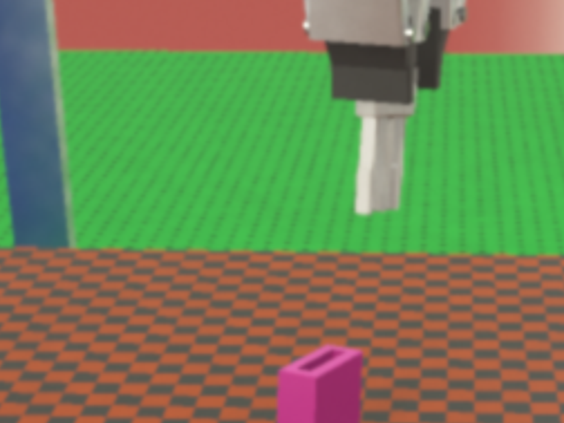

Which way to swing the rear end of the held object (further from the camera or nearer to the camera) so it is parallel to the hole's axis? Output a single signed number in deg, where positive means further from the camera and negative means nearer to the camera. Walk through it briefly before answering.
If it were straight, the held object would be seen about 78° from end-on
It's seen about 84° from end-on
Its rear end leans 84 - 78 = 6° further from the camera, so its leading end points nearer to the camera
Final answer: -6
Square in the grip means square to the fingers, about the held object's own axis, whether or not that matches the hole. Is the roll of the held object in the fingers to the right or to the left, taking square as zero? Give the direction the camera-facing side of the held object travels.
left
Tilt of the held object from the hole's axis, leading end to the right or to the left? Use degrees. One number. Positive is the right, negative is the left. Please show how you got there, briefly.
Leading end at (377, 210)
20 mm back along its center line: (383, 141)
If it were straight, that would be at (380, 142)
The difference has a component of 2.5 px to the right
At about 3.42 px/mm, that's 2.5 / 3.42 = 0.7 mm
Its rear end leans asin(0.7 / 20) = 2° that way, so its leading end points to the left
Final answer: -2
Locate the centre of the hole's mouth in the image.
(321, 360)
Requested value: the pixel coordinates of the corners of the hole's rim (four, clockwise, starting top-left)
(295, 368), (332, 349), (346, 351), (310, 371)
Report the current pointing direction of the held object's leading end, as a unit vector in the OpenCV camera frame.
[-0.08, 0.95, 0.31]
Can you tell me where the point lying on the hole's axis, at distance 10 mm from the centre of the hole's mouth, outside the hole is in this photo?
(322, 329)
